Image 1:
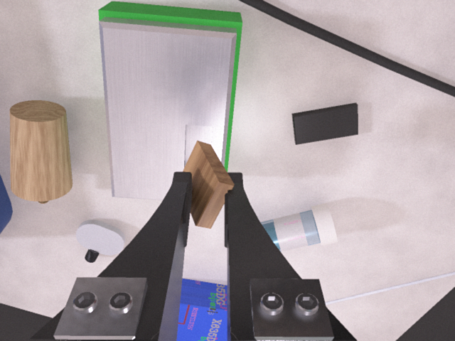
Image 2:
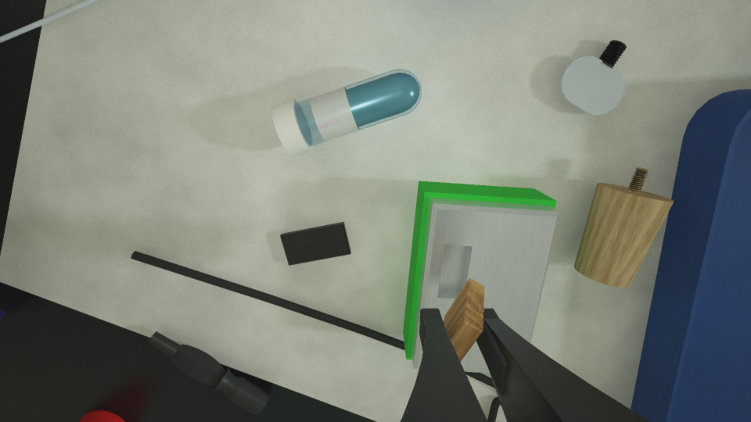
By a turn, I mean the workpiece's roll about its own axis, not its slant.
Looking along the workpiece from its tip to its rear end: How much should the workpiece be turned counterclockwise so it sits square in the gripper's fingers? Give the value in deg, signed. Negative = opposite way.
-25.5
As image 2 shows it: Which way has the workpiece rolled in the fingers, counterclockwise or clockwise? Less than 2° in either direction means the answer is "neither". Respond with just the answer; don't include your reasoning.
clockwise
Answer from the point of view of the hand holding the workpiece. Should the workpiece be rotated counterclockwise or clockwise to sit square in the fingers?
counterclockwise
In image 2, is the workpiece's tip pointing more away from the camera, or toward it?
away
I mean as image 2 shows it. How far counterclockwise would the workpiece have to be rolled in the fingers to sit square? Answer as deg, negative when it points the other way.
25.5
